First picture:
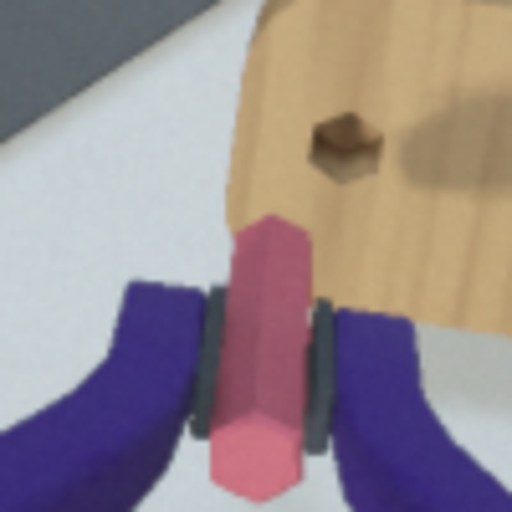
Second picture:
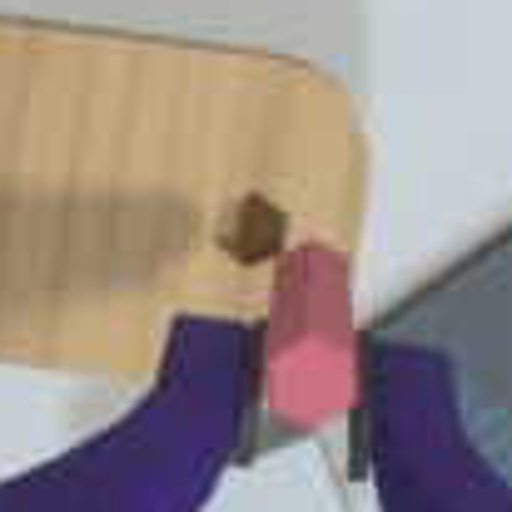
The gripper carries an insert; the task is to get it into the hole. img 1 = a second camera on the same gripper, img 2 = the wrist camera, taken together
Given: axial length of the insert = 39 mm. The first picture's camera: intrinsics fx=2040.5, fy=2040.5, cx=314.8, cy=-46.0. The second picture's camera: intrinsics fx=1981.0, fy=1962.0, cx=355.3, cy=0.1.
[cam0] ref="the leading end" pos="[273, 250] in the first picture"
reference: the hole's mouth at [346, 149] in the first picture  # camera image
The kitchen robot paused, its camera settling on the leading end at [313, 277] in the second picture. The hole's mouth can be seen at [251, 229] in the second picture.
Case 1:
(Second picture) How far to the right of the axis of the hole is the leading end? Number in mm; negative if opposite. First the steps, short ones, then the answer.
Leading end at [313, 277], hole at [251, 229]
Gap along the axis ≈ 25.8 mm
Pushed straight in, it lands at [306, 234]
Its miss has a component of 54.5 px right
Scale that way ≈ 8.87 px/mm
Offset = 54.5 / 8.87 = 6.1 mm
=> +6.1
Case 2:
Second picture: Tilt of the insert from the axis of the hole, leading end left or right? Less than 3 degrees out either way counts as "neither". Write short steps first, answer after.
Leading end at [313, 277]
30 mm back along its center line: [311, 352]
If it were straight, that would be at [323, 344]
The difference has a component of 12.5 px left
At about 11.79 px/mm, that's 12.5 / 11.79 = 1.1 mm
Its tail end leans asin(1.1 / 30) = 2° that way, so its leading end points right
=> neither
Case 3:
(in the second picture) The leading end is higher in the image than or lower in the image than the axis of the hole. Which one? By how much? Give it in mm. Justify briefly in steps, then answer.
Leading end at [313, 277], hole at [251, 229]
Gap along the axis ≈ 25.8 mm
Pushed straight in, it lands at [306, 234]
Its miss has a component of 5.1 px toward the bottom of the picture
Scale that way ≈ 8.72 px/mm
Offset = 5.1 / 8.72 = 0.6 mm
=> 0.6 mm lower
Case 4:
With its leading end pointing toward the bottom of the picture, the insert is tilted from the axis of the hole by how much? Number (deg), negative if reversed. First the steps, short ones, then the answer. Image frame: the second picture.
Leading end at [313, 277]
30 mm back along its center line: [311, 352]
If it were straight, that would be at [323, 344]
The difference has a component of 8.5 px toward the bottom of the picture
At about 11.56 px/mm, that's 8.5 / 11.56 = 0.7 mm
Its tail end leans asin(0.7 / 30) = 1° that way, so its leading end points toward the top of the picture
=> -1
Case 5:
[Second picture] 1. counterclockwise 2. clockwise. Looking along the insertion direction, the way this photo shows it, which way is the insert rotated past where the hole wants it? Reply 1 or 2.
1
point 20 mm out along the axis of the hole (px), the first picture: [339, 230]
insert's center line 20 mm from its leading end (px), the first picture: [265, 348]
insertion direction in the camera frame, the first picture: [0.05, -0.31, 0.95]
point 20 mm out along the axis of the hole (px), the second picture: [251, 261]
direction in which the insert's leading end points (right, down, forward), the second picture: [-0.02, -0.07, 1.00]
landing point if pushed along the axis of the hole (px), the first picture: [290, 143]
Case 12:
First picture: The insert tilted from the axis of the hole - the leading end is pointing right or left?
left
